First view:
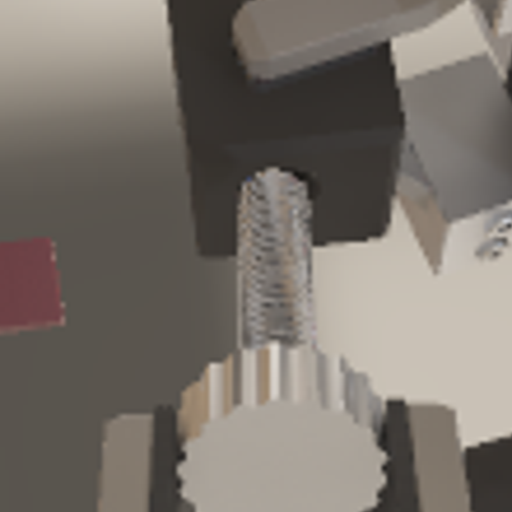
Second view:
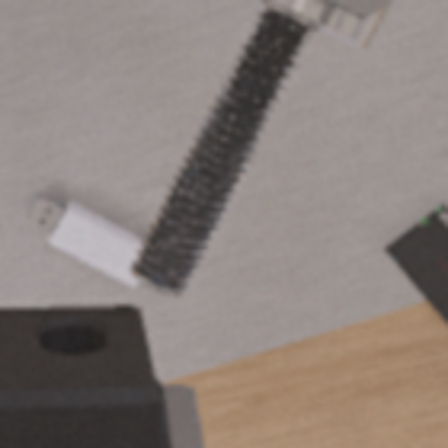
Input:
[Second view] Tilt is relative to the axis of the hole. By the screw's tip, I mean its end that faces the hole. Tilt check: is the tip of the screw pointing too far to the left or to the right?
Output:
left
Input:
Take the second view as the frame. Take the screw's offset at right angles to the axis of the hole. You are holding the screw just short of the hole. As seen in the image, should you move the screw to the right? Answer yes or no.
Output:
No
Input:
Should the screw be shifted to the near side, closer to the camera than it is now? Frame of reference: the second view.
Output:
Yes
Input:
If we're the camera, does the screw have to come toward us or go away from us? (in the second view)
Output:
toward us
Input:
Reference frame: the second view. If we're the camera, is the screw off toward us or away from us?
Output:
away from us
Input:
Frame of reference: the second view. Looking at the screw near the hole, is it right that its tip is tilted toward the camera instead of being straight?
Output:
Yes
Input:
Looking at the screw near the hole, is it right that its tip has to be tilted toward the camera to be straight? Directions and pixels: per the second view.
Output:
No
